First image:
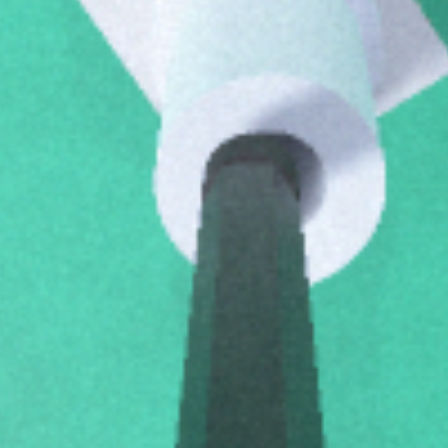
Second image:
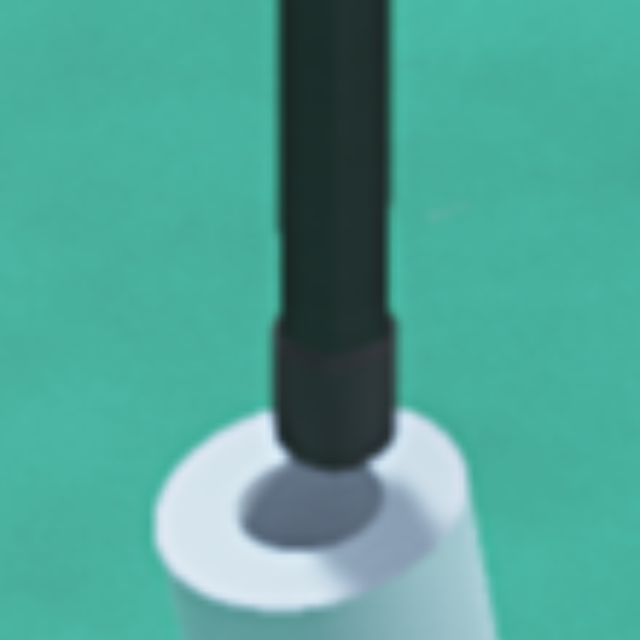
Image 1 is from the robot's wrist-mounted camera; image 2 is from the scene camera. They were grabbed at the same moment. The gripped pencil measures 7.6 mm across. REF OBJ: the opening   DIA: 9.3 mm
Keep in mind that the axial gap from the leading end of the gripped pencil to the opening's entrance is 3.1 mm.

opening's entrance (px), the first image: (270, 184)
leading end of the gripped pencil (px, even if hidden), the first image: (250, 176)
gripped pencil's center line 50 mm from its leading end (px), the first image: (249, 385)
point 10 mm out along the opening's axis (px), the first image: (271, 233)
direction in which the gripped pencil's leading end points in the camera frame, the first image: [0.00, -0.08, 1.00]
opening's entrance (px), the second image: (310, 502)
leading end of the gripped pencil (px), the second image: (334, 443)
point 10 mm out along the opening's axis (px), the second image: (283, 375)
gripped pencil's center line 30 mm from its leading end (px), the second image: (334, 38)
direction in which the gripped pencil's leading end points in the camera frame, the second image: [0.06, 0.69, 0.72]
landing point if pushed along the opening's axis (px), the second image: (342, 482)
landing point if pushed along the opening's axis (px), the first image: (250, 162)
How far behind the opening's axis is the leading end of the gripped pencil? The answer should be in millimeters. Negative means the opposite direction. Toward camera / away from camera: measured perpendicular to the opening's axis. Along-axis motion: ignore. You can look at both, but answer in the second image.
1.2
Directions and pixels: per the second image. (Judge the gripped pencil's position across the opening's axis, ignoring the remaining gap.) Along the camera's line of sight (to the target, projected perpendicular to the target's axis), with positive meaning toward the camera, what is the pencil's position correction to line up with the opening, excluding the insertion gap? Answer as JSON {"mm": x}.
{"mm": 1.2}
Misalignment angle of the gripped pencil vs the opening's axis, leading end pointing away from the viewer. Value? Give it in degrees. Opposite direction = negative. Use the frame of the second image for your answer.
2
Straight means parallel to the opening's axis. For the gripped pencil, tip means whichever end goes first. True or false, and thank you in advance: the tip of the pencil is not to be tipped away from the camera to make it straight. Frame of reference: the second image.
True
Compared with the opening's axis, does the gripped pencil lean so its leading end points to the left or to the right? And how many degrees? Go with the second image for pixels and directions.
left, 9°
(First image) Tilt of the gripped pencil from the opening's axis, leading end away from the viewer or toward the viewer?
away
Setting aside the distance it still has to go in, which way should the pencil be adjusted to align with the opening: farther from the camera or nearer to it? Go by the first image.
Farther
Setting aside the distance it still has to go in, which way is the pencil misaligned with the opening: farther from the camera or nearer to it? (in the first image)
Nearer
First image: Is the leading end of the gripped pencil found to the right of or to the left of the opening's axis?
left
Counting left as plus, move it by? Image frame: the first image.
-1.6 mm
